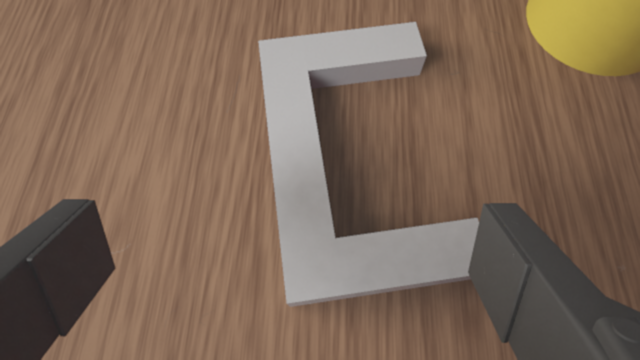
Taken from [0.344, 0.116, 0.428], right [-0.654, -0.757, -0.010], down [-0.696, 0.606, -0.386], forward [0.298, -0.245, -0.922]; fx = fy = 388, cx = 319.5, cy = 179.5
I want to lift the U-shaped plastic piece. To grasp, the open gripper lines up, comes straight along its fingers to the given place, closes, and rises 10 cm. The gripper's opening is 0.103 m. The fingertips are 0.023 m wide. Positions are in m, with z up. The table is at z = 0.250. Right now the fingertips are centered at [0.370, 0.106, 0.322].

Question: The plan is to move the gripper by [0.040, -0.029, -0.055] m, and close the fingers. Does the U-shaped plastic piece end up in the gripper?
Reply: Yes
